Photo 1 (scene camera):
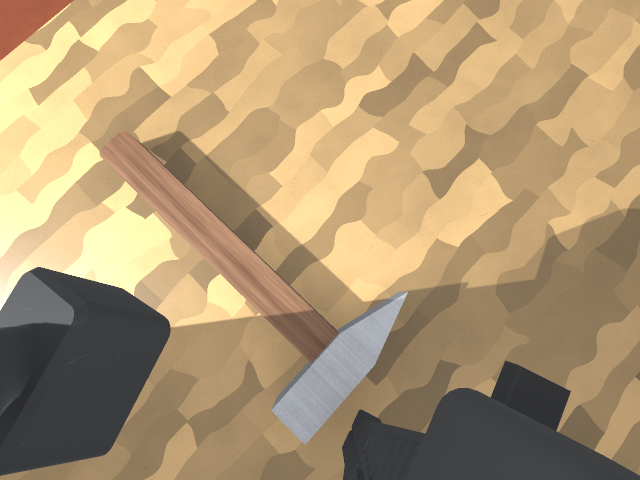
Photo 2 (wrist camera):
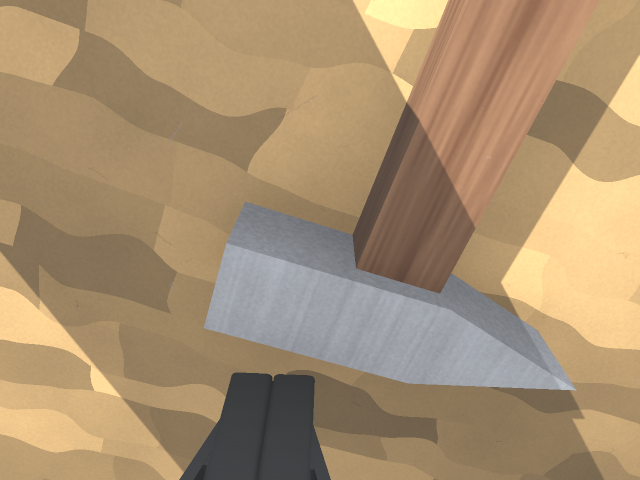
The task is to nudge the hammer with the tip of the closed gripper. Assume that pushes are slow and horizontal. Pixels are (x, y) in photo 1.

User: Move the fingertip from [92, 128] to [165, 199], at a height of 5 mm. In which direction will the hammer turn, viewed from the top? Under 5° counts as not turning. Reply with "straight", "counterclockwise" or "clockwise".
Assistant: straight
